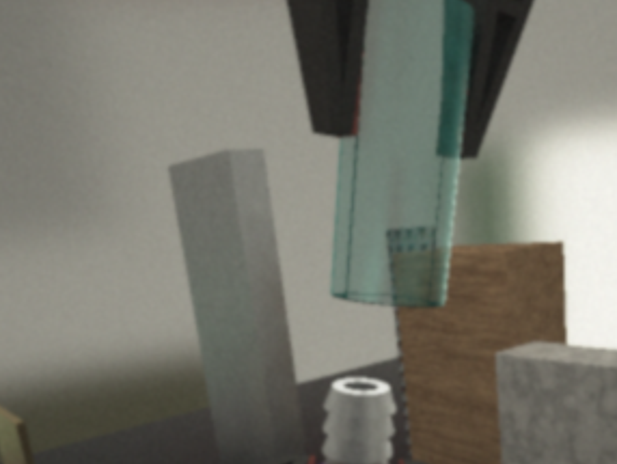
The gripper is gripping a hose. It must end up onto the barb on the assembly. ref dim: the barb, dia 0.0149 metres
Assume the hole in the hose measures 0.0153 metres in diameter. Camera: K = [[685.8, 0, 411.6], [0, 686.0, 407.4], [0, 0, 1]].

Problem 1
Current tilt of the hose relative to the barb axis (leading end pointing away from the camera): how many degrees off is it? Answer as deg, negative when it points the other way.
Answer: -3
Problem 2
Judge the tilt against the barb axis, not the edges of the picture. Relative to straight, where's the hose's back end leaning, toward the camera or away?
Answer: It's leaning away from the camera.
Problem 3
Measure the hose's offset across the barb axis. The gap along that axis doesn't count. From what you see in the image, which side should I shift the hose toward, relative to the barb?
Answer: The left
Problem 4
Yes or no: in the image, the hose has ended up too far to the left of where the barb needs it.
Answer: No
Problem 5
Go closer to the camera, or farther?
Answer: Farther.
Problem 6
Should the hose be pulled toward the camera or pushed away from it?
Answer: pushed
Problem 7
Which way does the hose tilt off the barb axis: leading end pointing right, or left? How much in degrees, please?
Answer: Left, 1°
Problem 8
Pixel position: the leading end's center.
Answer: (387, 299)
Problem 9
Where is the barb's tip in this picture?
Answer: (361, 386)
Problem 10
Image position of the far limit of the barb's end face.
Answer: (361, 378)
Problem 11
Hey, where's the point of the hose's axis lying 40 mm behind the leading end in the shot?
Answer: (407, 58)
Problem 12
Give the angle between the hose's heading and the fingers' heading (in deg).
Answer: 0°
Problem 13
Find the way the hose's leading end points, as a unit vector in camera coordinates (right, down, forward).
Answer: [-0.09, 0.97, 0.25]
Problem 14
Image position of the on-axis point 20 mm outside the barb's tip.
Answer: (366, 287)
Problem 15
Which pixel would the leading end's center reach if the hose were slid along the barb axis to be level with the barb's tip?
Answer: (381, 403)
